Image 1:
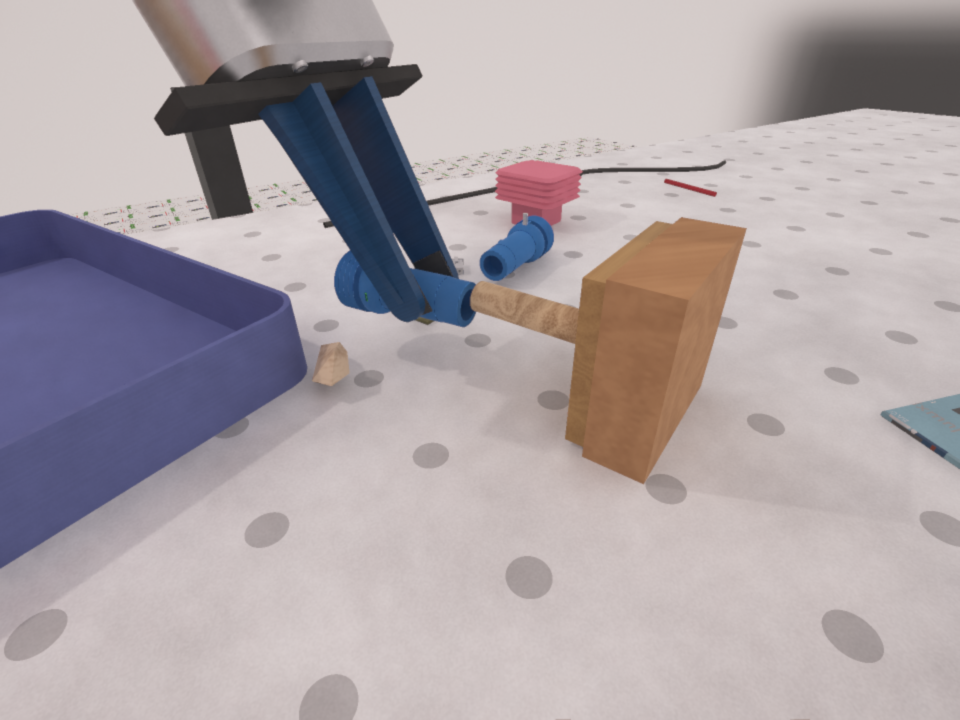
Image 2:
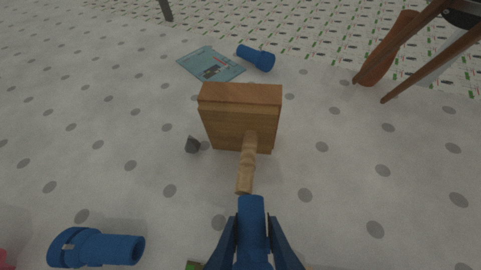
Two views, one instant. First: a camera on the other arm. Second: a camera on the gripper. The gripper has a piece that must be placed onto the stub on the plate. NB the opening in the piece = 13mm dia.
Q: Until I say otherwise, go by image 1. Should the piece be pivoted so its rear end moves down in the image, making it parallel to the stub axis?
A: No
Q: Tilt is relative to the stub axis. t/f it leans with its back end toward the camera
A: true
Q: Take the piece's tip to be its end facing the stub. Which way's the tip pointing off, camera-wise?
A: Away from the camera.
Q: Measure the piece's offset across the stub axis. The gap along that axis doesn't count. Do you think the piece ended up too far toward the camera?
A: Yes
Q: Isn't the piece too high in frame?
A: No
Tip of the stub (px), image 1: [479, 296]
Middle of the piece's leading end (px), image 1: [468, 305]
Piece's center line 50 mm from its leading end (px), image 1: [369, 281]
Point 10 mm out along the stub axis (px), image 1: [460, 290]
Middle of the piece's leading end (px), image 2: [250, 197]
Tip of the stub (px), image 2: [243, 194]
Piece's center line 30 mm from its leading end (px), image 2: [251, 247]
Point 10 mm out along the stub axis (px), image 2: [241, 208]
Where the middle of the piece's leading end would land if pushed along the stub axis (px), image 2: [250, 195]
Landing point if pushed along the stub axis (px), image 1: [471, 305]
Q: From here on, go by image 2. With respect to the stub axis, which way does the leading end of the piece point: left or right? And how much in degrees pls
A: Left, 8°
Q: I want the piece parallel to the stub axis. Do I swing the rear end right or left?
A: Left
